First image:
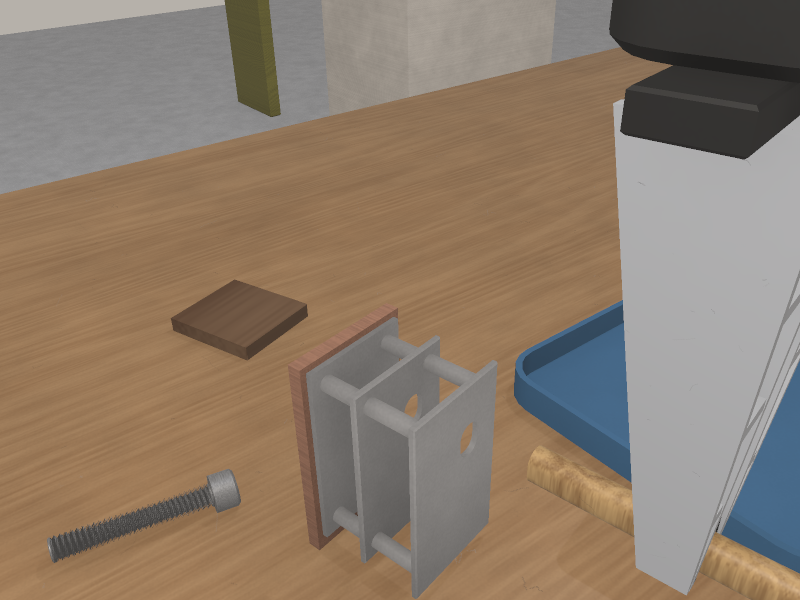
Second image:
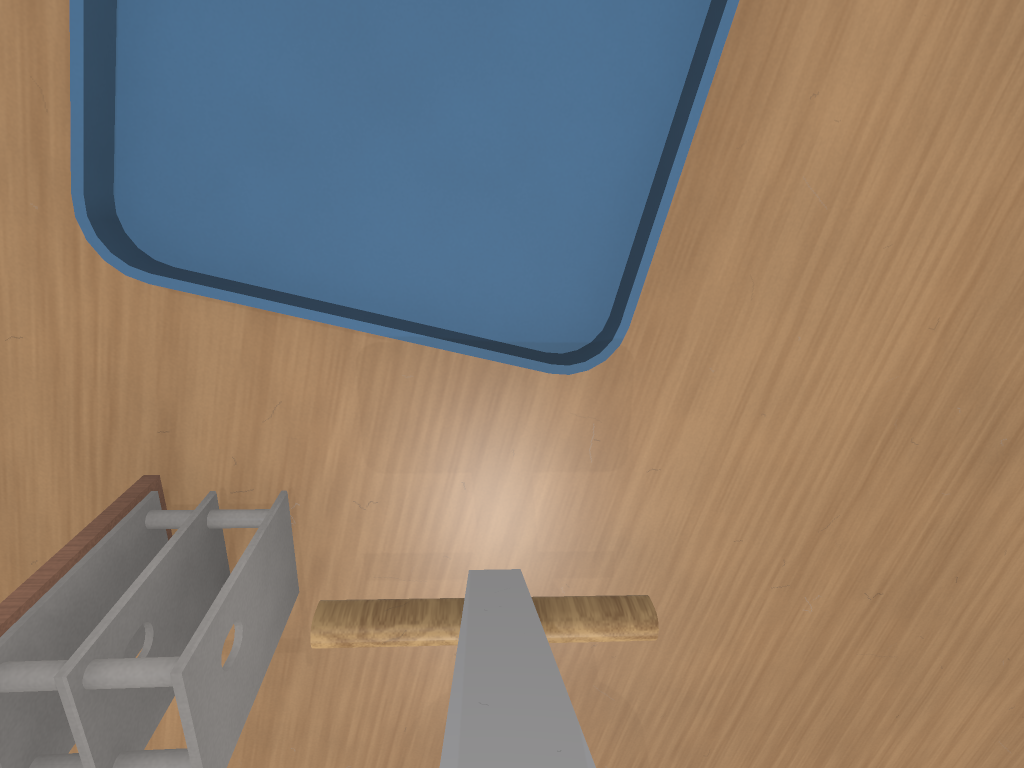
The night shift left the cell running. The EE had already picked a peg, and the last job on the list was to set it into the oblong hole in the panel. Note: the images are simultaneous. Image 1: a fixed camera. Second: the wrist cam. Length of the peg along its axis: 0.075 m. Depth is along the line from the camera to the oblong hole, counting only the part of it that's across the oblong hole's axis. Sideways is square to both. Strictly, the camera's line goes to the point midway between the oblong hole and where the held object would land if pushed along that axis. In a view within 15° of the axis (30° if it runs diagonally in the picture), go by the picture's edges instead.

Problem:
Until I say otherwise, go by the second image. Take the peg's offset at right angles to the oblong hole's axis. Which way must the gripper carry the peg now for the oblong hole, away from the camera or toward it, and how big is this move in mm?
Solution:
Away from the camera, 2.2 mm.
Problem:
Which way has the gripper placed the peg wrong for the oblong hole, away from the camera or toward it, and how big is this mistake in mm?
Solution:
Toward the camera, 2.2 mm.
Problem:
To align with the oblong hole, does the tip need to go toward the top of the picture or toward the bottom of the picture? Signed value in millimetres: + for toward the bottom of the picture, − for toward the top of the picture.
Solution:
3.7
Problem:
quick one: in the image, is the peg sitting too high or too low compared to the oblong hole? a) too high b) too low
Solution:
a
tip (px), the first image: (535, 463)
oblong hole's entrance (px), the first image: (469, 439)
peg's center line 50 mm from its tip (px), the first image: (730, 564)
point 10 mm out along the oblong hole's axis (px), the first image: (500, 455)
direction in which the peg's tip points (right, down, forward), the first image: [-0.76, -0.32, 0.57]
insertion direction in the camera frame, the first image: [-0.77, -0.32, 0.56]
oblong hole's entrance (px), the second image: (232, 644)
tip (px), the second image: (317, 623)
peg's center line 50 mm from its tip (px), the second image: (544, 619)
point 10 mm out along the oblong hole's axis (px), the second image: (280, 643)
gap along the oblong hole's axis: 17.9 mm
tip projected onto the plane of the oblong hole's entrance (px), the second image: (231, 626)
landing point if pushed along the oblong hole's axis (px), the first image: (477, 434)
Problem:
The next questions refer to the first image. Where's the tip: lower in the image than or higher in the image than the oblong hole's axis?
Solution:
higher
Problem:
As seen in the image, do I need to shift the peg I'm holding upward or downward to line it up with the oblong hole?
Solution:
downward
